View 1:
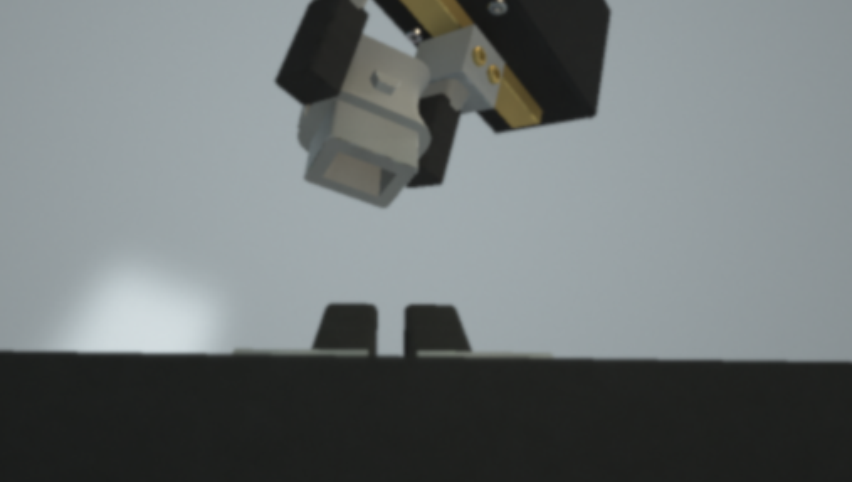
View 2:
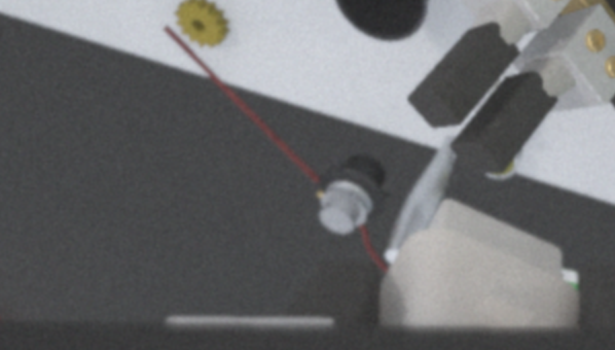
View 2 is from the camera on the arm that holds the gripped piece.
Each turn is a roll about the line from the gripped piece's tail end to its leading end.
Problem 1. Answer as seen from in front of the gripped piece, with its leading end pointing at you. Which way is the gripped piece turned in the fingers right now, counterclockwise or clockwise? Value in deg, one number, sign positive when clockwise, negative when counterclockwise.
-25
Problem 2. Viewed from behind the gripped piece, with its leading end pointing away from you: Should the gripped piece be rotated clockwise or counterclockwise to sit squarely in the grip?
counterclockwise
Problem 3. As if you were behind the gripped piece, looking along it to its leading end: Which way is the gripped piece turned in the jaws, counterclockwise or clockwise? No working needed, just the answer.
clockwise
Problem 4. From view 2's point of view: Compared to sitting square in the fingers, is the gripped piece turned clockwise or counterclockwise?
clockwise
